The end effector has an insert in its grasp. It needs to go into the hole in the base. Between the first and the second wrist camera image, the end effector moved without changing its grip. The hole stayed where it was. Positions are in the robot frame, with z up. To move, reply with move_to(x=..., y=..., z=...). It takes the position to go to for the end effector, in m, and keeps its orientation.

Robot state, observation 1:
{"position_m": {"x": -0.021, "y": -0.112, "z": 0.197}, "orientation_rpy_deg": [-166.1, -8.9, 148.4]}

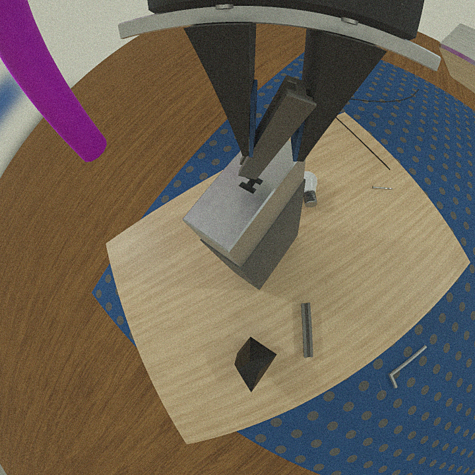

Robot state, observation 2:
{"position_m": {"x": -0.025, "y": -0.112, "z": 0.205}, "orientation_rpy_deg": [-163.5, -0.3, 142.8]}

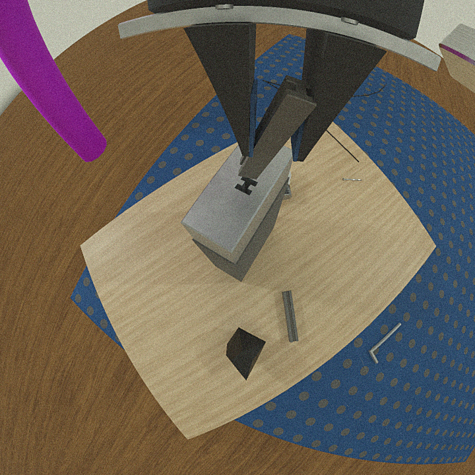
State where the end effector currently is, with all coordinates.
{"x": -0.025, "y": -0.112, "z": 0.205}
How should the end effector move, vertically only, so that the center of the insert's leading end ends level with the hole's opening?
move_to(x=-0.025, y=-0.112, z=0.189)
